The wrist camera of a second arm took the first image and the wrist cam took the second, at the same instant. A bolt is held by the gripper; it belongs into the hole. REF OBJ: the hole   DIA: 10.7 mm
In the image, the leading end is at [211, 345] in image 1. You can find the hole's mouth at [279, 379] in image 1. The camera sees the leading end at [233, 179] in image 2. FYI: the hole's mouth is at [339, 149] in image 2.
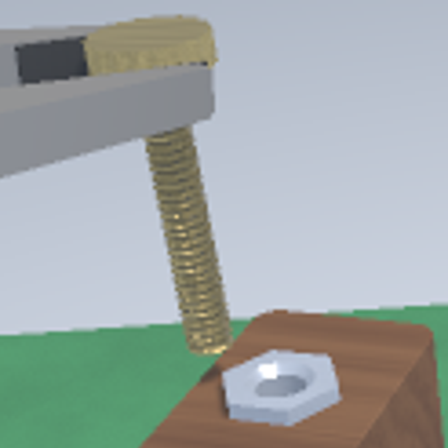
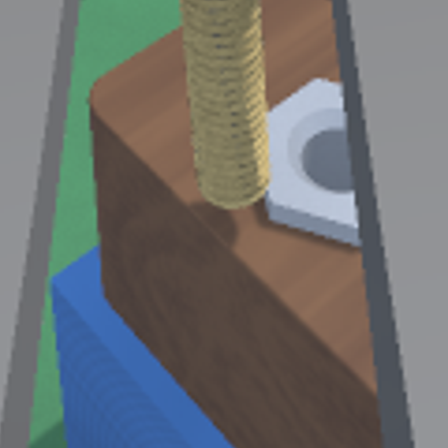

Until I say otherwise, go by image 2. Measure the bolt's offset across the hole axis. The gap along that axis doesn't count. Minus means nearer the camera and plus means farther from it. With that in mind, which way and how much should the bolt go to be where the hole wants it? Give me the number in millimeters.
+9.2 mm
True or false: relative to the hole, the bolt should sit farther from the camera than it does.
True
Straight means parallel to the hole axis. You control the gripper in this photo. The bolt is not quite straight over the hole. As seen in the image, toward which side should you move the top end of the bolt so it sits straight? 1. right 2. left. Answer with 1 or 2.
1
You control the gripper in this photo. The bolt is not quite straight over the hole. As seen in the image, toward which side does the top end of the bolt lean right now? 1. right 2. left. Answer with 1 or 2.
2
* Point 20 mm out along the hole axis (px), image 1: [266, 292]
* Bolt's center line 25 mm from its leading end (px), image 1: [188, 234]
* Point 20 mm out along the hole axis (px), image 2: [346, 47]
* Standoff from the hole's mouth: 4.1 mm
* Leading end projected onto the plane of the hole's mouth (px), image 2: [233, 199]
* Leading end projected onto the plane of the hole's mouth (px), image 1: [214, 362]
